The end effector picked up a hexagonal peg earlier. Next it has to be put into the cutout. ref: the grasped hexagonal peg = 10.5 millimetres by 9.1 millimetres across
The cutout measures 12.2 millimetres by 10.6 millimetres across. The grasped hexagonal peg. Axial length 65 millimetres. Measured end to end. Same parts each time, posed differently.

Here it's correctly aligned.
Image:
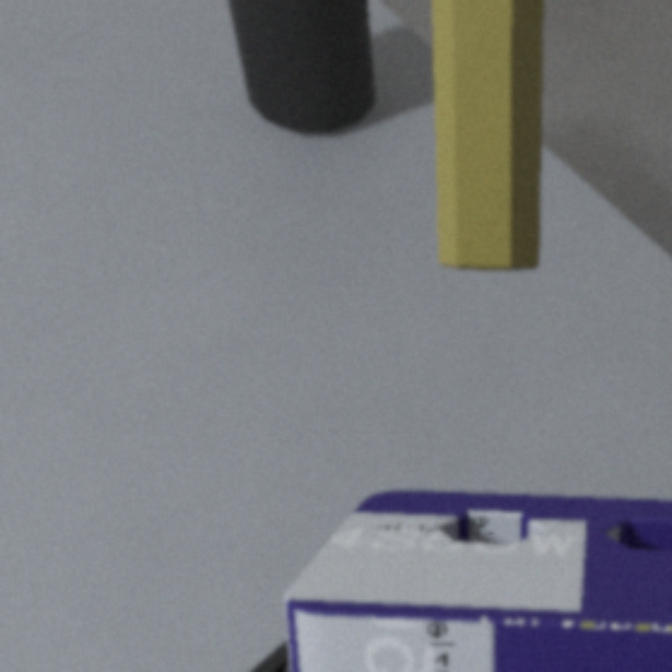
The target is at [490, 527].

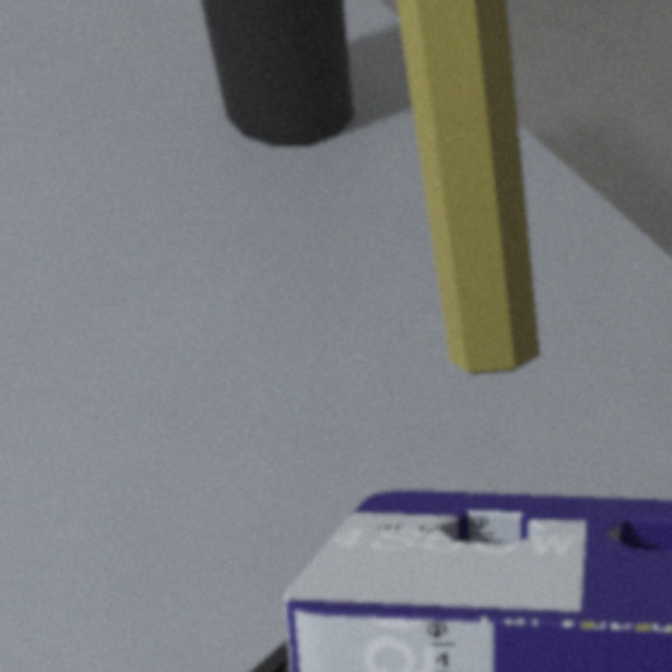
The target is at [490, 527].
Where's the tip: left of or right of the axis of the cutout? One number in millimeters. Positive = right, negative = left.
0.7

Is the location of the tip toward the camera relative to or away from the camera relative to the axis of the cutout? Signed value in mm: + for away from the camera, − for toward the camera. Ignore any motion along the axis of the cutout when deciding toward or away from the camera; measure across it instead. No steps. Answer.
7.5

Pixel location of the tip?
[495, 361]

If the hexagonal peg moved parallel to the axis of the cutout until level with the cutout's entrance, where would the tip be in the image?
[495, 507]
